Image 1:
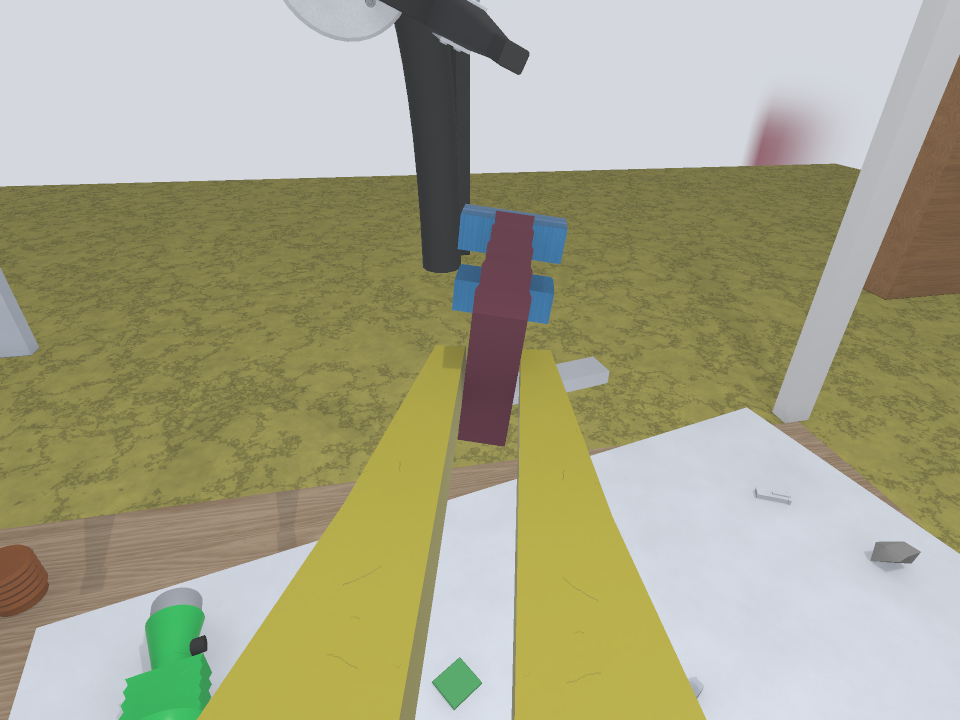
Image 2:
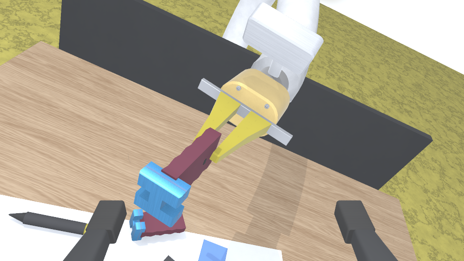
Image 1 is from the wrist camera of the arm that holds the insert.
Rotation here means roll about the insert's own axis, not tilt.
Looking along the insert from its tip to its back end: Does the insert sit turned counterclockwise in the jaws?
yes
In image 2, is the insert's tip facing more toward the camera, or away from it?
toward
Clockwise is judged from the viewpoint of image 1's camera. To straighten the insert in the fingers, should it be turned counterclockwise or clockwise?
counterclockwise
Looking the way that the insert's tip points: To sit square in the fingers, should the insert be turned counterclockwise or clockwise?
counterclockwise
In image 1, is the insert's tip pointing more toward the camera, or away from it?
away
